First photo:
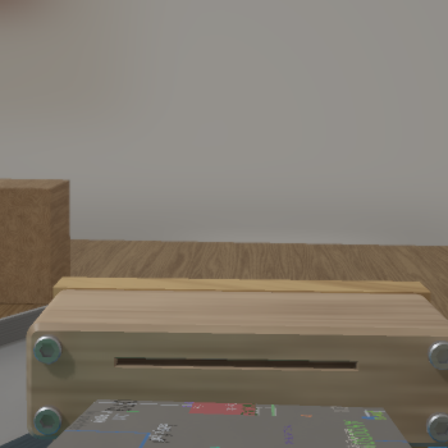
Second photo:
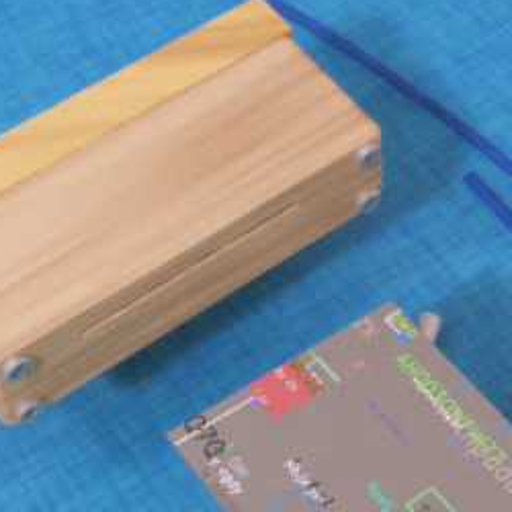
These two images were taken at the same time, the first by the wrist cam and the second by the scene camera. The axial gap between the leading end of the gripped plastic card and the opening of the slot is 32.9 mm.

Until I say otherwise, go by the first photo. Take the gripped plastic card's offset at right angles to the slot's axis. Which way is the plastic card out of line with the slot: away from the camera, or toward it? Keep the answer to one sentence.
It is out of line toward the camera.

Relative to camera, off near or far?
Near

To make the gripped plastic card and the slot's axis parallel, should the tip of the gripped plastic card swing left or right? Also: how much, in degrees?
Left, 2 degrees

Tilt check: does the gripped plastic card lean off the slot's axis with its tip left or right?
Right

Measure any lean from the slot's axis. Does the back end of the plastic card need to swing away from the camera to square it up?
Yes

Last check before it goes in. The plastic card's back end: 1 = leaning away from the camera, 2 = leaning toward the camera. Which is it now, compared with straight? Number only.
2
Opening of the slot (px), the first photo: (235, 364)
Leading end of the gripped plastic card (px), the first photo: (238, 405)
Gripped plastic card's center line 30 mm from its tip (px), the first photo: (232, 441)
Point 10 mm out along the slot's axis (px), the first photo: (236, 378)
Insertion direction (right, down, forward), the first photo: [0.03, -0.05, 1.00]
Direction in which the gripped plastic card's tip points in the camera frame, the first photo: [0.08, 0.11, 0.99]
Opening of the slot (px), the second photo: (193, 266)
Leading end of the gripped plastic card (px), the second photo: (281, 366)
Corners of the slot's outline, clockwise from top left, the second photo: (85, 329), (294, 202), (294, 207), (86, 333)
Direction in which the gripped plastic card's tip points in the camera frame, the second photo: [-0.57, -0.48, 0.67]
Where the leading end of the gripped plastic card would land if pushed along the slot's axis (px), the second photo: (191, 260)
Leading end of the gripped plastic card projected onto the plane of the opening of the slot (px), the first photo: (235, 354)

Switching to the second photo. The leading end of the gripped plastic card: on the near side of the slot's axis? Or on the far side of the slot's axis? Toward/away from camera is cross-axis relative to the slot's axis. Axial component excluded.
Near side

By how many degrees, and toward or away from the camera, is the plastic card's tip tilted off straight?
10 degrees, away from the camera.
